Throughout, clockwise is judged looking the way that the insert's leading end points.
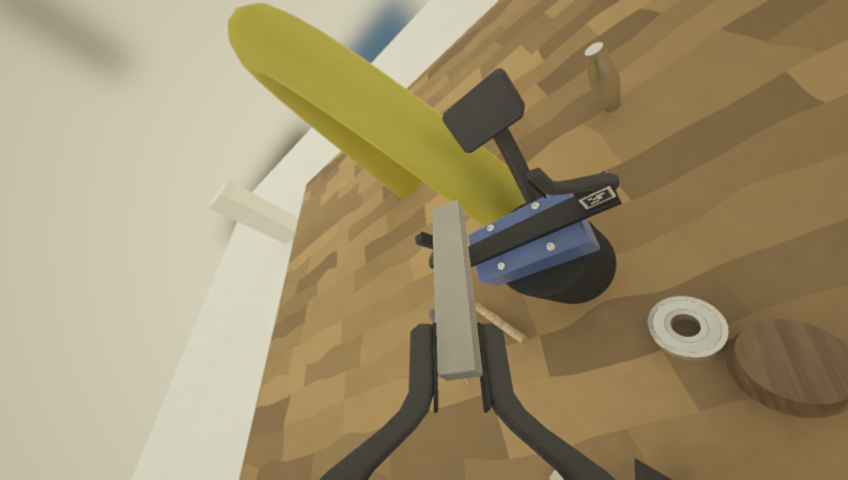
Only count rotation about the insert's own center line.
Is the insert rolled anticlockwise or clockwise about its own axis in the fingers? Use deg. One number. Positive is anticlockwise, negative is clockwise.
28
